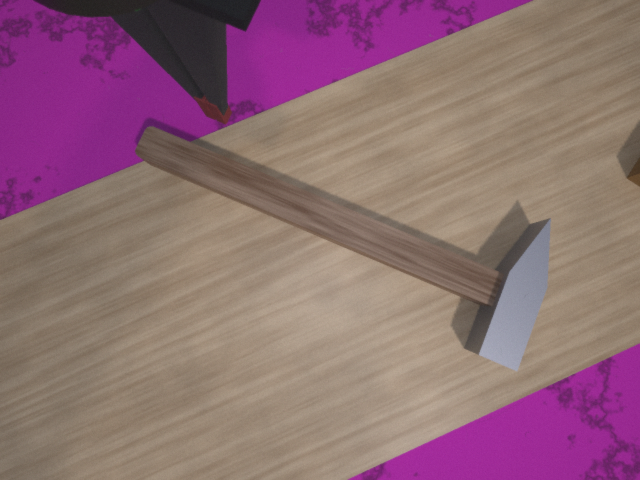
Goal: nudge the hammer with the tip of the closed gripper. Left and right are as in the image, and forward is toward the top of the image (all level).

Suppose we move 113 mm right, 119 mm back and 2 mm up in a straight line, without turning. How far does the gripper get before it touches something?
About 49 mm
